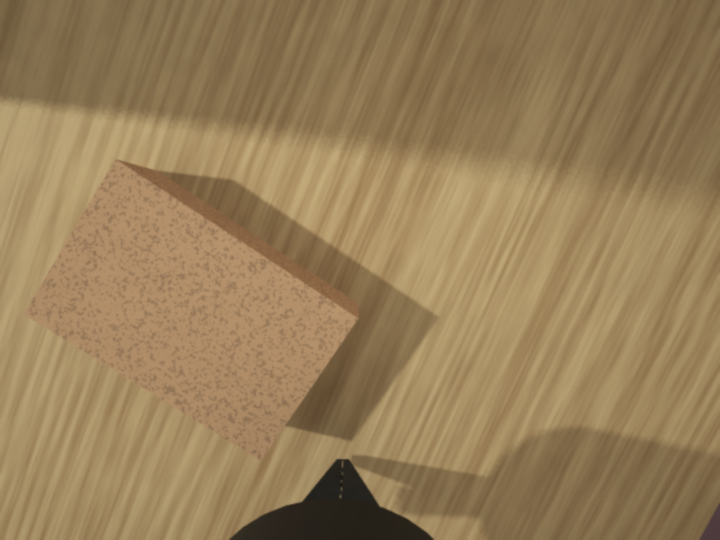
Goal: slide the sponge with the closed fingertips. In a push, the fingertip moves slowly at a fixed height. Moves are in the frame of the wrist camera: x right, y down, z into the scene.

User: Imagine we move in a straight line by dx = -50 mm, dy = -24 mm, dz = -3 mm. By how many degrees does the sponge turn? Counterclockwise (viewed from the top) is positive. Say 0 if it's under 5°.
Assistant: -16

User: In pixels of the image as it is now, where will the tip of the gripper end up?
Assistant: [214, 405]

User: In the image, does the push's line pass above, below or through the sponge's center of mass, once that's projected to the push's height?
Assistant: Below it
